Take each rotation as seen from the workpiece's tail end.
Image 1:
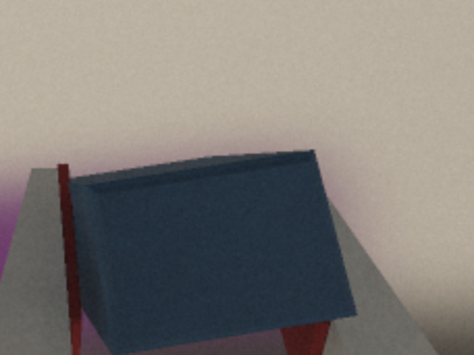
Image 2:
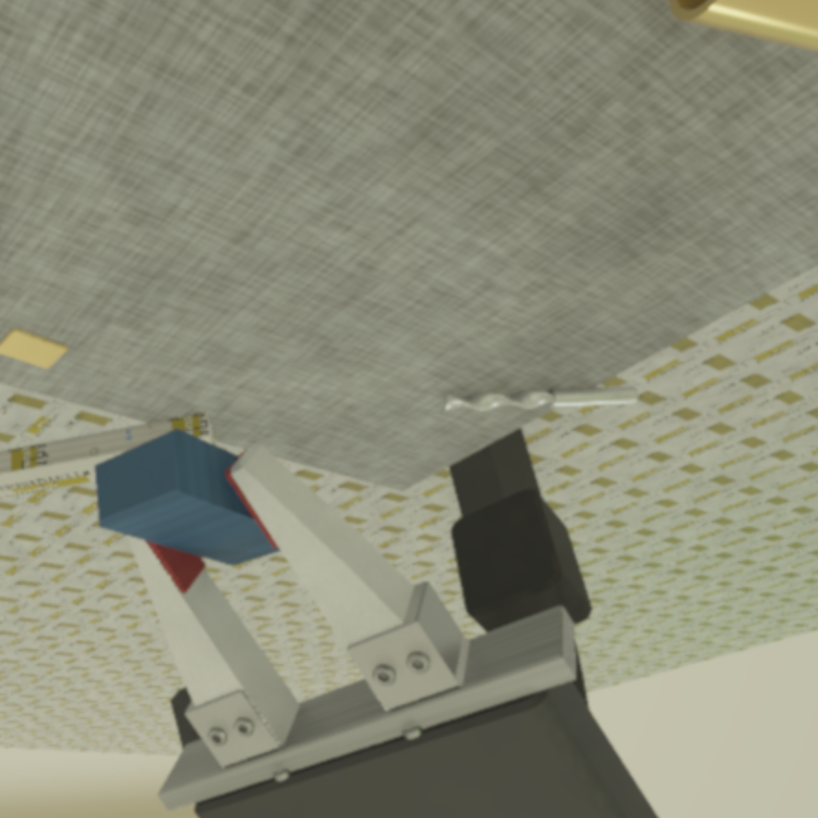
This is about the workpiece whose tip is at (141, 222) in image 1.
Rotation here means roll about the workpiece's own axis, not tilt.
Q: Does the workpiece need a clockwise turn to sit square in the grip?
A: Yes
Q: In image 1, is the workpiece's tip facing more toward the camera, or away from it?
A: Away
